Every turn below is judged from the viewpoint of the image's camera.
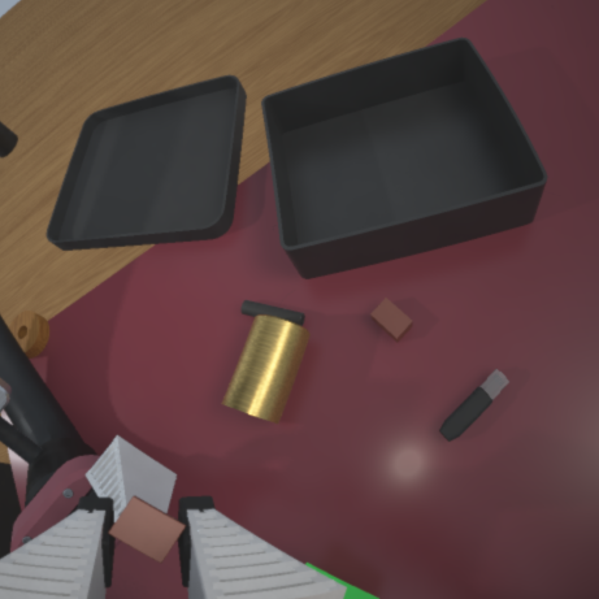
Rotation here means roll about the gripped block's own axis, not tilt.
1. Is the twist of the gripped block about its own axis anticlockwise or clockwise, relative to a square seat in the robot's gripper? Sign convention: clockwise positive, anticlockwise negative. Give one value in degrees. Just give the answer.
32
